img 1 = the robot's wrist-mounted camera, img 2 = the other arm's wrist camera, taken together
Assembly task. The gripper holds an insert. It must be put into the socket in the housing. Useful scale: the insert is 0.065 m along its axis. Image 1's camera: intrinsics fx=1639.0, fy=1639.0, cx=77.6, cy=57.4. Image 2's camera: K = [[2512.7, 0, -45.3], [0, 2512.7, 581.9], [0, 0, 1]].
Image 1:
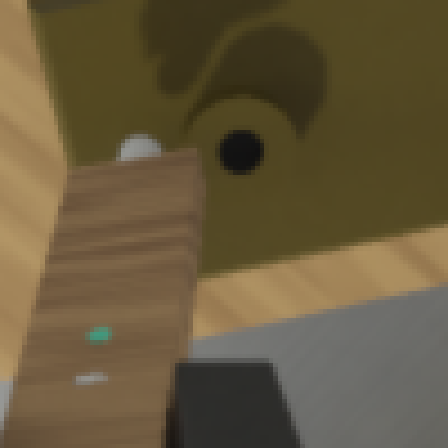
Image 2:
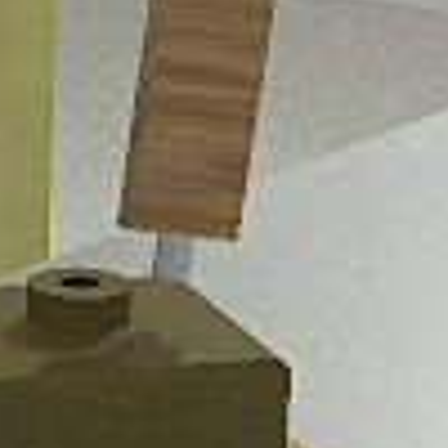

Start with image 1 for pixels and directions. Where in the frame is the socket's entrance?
(241, 152)
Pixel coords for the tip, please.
(141, 154)
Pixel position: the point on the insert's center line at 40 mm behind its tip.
(97, 398)
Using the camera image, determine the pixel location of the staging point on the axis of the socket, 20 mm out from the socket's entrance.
(263, 223)
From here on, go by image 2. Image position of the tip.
(170, 277)
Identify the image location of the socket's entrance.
(79, 282)
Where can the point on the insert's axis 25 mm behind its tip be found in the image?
(205, 42)
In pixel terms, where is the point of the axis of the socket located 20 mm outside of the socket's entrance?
(86, 98)
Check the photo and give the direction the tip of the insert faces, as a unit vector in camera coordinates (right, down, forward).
[-0.13, 0.96, 0.23]
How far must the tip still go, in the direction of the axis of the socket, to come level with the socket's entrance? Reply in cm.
0.06 cm
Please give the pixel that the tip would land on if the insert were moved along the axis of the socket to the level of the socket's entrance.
(170, 282)
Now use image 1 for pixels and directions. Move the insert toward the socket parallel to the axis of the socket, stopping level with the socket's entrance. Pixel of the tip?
(141, 152)
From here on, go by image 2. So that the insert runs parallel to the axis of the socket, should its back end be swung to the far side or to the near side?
Near side
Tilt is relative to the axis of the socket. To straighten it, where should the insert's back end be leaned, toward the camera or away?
It should be leaned toward the camera.
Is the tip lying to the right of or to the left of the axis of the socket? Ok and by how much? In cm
Right, 0.97 cm
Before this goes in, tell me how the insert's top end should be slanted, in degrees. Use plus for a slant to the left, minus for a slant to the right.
+5.6°
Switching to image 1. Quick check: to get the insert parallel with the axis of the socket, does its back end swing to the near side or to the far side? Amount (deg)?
Near side, 8.0°
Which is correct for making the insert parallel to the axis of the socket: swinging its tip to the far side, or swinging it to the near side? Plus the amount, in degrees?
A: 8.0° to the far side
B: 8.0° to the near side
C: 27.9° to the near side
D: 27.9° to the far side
A
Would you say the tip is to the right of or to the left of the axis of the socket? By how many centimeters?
Left, 0.96 cm
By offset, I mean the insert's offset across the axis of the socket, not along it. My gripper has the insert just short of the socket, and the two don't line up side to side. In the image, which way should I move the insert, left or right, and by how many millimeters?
Right, 9.6 mm
